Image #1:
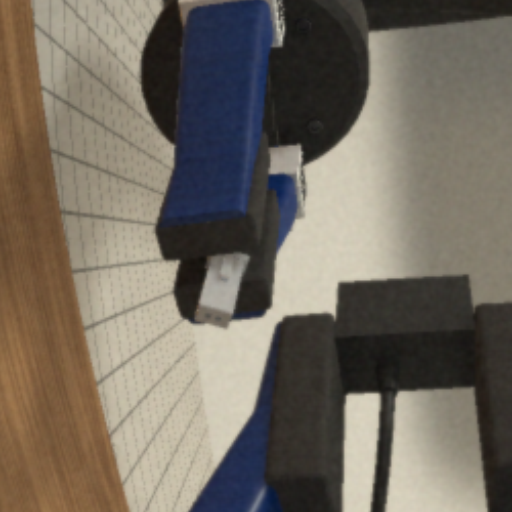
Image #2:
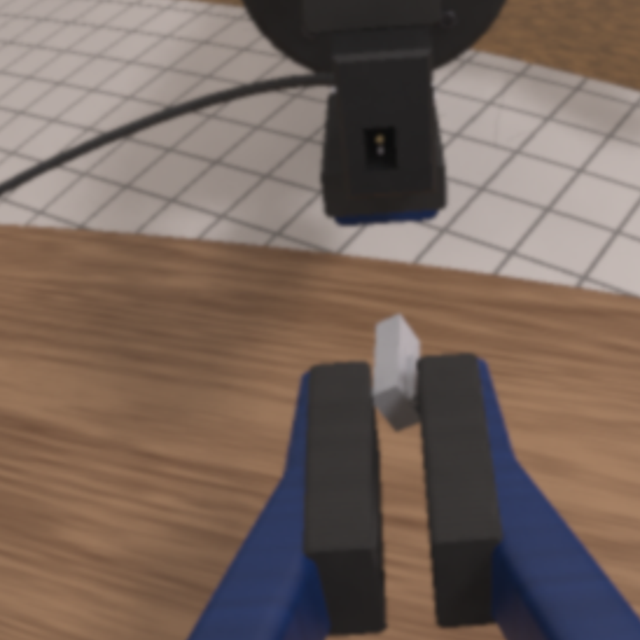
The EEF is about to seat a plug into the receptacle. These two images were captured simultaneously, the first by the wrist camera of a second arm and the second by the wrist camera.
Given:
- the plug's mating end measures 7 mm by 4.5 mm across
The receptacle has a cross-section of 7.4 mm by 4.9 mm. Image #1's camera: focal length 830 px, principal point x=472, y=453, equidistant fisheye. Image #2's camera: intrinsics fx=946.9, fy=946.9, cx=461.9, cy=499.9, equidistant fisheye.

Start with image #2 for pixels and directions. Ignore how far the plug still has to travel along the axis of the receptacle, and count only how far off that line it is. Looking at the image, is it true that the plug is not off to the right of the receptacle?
No
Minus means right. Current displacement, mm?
-1.6 mm
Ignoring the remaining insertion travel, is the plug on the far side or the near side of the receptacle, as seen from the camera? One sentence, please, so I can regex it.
It is on the far side.
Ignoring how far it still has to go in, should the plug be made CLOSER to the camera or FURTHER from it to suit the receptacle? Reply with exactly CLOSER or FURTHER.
CLOSER
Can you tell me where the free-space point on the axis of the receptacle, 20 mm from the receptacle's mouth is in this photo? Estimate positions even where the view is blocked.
x=382, y=212
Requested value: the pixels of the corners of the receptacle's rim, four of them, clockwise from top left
x=362, y=128, x=395, y=126, x=397, y=169, x=366, y=171
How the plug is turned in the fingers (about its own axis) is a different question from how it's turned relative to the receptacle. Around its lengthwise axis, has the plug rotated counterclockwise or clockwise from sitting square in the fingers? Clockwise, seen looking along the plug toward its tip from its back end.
Counterclockwise
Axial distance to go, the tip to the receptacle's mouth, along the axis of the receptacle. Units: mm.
1.1 mm
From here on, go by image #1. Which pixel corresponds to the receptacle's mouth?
x=387, y=310
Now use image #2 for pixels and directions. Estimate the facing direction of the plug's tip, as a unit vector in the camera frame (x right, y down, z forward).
[-0.03, -0.73, 0.68]
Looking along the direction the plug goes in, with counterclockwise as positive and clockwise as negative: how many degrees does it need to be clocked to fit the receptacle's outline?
-26°
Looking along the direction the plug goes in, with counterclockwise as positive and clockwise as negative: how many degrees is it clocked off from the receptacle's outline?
26°
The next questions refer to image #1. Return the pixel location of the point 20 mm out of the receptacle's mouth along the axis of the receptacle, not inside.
x=387, y=248
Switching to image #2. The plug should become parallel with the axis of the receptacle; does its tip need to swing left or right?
Left
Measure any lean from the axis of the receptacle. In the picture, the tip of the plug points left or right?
right
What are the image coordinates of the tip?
x=398, y=332
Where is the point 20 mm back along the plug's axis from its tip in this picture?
x=396, y=409
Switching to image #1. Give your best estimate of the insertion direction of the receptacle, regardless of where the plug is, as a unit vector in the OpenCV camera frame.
[0.08, 0.77, -0.63]
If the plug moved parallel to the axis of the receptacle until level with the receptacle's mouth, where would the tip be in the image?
x=212, y=321
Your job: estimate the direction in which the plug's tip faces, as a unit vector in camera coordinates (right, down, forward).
[0.08, 0.74, -0.67]
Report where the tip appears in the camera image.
x=213, y=317
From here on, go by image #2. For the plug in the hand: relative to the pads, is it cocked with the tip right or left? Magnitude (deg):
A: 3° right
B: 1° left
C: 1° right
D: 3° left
A
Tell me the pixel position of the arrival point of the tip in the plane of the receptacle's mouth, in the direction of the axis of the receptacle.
x=398, y=328
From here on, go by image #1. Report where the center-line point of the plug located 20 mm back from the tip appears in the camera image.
x=227, y=259
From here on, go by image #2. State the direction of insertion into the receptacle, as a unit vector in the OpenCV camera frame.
[-0.08, -0.73, 0.68]
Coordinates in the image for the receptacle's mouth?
x=380, y=149
